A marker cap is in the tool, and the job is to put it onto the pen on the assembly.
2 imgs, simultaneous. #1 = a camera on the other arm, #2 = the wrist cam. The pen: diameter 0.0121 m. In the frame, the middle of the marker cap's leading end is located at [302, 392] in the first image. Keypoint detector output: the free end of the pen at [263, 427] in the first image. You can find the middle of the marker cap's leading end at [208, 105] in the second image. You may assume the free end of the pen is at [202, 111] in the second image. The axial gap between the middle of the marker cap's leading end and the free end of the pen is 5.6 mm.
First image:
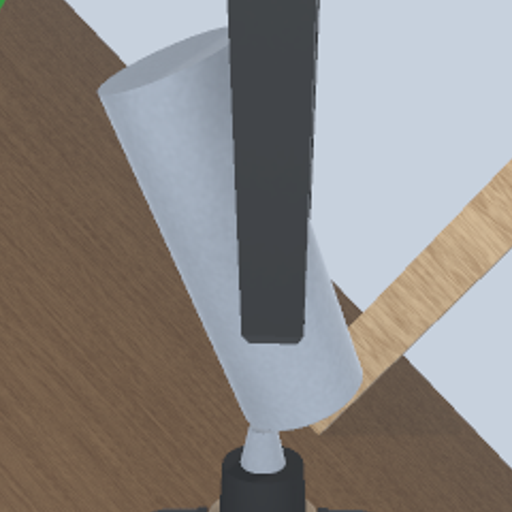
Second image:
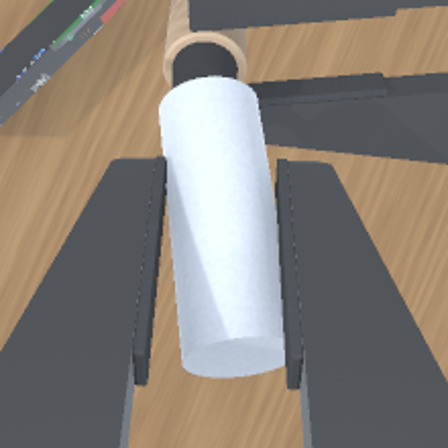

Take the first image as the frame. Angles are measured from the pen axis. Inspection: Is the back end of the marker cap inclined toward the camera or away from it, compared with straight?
The back end is inclined 7° toward the camera.

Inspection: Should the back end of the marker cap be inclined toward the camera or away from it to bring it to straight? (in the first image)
The back end should be inclined 7° away from the camera.
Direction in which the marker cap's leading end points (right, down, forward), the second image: [-0.10, -0.83, 0.54]
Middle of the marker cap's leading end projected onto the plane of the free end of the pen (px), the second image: [209, 86]

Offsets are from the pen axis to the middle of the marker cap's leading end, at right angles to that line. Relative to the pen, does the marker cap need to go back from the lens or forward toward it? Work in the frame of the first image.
Back from the lens, 1 mm.

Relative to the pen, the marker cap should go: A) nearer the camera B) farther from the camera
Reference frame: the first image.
B
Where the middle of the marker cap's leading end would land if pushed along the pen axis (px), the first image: [301, 432]
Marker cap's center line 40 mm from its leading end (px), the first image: [176, 76]

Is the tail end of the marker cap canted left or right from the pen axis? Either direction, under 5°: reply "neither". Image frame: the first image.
Left

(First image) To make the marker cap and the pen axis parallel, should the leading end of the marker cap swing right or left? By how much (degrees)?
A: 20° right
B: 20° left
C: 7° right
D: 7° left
B
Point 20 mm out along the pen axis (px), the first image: [264, 278]
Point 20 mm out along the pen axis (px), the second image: [198, 187]
